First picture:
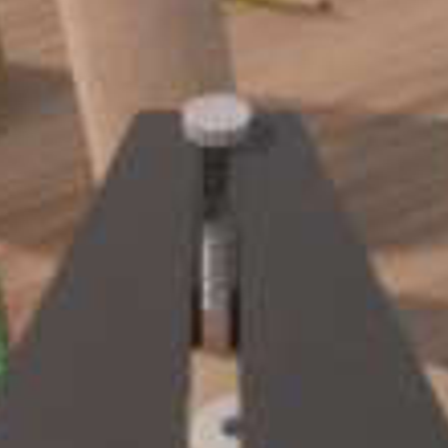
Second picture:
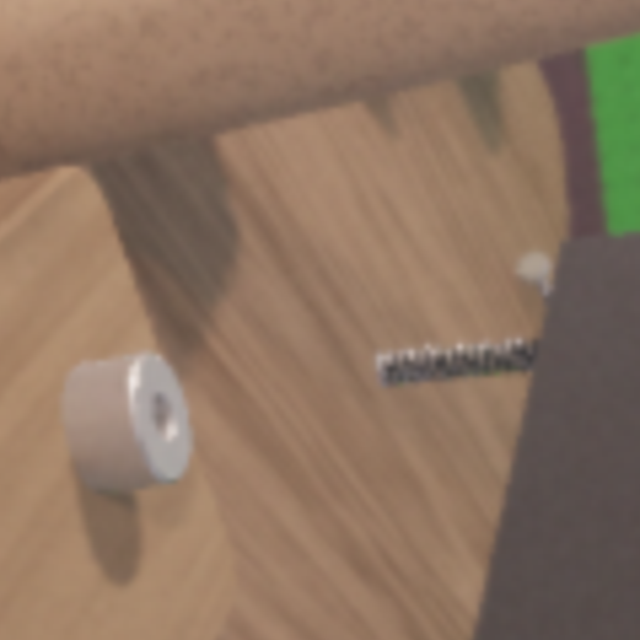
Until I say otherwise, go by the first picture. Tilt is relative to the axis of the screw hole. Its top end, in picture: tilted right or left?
right

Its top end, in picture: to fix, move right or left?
left
